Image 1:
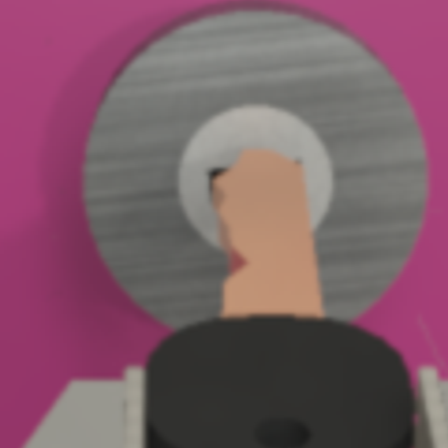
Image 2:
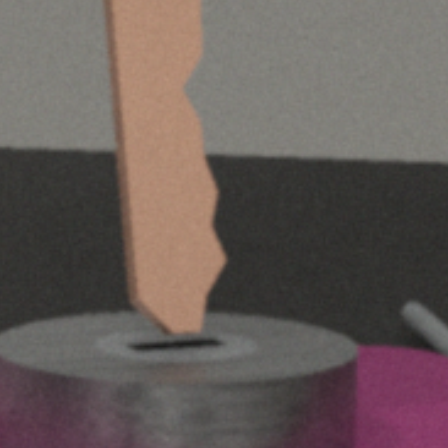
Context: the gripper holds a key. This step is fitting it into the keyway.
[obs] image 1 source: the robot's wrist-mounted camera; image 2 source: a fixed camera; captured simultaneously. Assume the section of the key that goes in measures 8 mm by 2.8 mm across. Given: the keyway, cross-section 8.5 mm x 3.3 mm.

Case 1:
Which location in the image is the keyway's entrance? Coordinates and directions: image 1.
(255, 181)

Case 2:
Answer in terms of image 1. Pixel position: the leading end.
(256, 163)

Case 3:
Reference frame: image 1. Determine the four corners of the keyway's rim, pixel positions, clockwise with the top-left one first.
(207, 169), (299, 159), (303, 194), (211, 204)

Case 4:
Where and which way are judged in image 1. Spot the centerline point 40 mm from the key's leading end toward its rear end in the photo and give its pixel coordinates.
(278, 419)

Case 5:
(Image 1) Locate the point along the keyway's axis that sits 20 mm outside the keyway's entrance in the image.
(262, 236)

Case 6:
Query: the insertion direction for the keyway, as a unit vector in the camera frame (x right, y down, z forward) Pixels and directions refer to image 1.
[0.01, -0.09, 1.00]

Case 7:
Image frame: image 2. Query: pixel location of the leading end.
(182, 333)

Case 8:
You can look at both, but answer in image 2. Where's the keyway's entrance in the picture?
(175, 345)

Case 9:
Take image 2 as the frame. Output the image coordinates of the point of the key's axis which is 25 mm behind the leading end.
(156, 32)

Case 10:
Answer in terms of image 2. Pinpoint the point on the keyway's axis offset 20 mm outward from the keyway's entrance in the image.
(175, 106)

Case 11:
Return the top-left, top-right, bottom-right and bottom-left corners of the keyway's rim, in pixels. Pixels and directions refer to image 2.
(122, 345), (213, 338), (228, 345), (137, 352)

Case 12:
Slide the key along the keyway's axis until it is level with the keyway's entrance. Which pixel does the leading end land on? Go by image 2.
(182, 349)

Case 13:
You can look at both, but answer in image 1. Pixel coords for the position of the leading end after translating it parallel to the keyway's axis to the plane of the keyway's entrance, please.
(255, 159)

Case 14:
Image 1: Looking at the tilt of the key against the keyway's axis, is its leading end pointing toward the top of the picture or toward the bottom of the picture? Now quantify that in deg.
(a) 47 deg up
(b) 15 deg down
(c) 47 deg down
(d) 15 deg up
d

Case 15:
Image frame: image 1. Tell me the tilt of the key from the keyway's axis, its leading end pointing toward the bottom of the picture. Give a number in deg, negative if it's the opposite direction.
-15

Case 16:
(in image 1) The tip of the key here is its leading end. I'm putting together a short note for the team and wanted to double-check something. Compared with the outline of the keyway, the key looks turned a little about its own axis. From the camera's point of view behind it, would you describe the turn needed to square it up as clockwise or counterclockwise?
Counterclockwise

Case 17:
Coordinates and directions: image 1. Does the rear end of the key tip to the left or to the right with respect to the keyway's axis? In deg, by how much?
Right, 1 deg

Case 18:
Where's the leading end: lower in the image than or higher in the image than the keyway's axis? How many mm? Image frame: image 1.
Higher, 2.0 mm
